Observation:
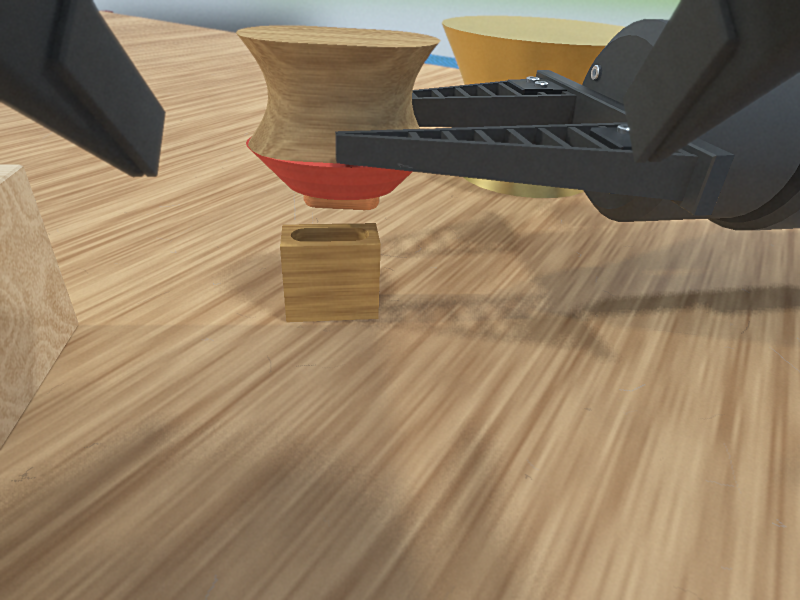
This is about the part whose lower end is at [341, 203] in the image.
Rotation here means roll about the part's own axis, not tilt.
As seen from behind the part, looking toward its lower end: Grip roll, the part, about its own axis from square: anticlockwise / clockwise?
Clockwise
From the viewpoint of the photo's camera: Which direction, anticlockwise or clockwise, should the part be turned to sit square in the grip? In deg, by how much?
Anticlockwise, 12 deg
